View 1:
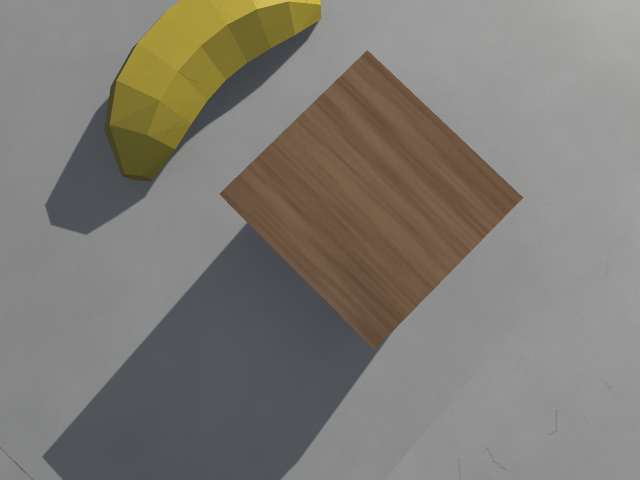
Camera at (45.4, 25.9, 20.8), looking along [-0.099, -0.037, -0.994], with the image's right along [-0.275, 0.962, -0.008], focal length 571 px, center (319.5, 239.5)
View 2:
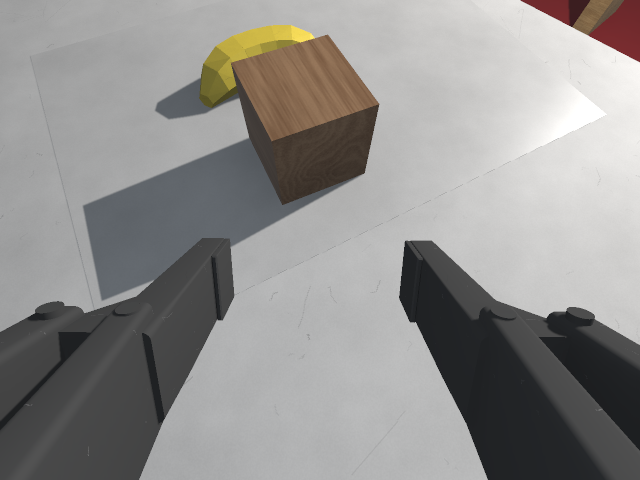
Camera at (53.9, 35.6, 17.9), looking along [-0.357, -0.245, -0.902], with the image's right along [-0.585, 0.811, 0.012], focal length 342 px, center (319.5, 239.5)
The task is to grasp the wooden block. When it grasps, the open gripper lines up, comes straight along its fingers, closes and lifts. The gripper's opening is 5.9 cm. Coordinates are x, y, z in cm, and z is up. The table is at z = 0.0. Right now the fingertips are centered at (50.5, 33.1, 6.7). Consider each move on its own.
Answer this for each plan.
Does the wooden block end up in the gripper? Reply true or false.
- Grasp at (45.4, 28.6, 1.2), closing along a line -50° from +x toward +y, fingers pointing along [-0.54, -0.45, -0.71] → false
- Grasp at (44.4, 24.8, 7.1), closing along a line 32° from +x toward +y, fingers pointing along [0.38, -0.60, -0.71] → false
